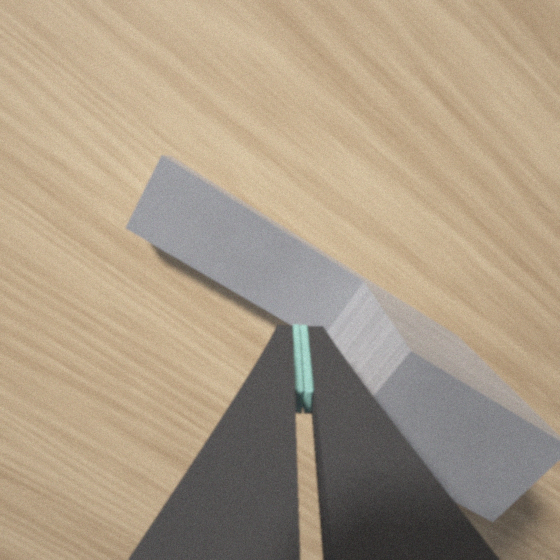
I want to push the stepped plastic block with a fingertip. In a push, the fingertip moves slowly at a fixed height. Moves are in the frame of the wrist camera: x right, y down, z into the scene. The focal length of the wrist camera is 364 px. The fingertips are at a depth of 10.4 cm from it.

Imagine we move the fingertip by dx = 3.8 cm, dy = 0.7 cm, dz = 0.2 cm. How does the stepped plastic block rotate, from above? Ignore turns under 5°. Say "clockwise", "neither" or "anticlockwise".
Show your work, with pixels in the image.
The push goes from [299, 334] to [431, 358].
In the image, it goes mostly right.
The center of mass is at [374, 345]. Projected to the push's height, it's at [397, 393].
The push's line passes above the center of mass.
Pushing right, above the center of mass, turns it clockwise.
Answer: clockwise

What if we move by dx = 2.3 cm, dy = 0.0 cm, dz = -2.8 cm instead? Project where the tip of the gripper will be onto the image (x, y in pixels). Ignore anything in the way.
[417, 354]

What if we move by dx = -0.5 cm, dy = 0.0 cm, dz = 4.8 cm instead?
[280, 317]

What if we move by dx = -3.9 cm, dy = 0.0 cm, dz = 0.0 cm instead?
[164, 334]
